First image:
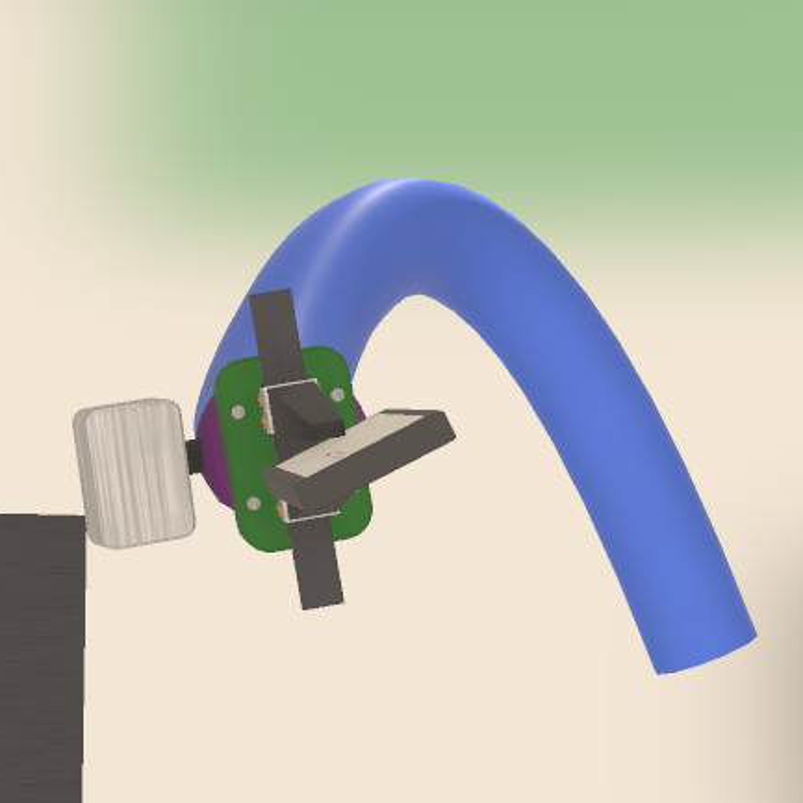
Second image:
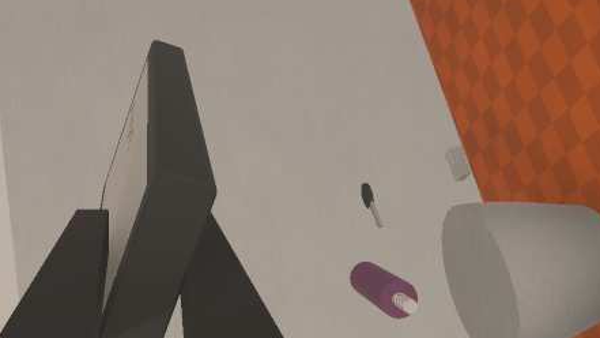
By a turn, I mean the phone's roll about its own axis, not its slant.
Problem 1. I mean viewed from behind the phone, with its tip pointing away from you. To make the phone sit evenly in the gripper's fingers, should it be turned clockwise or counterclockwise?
Counterclockwise
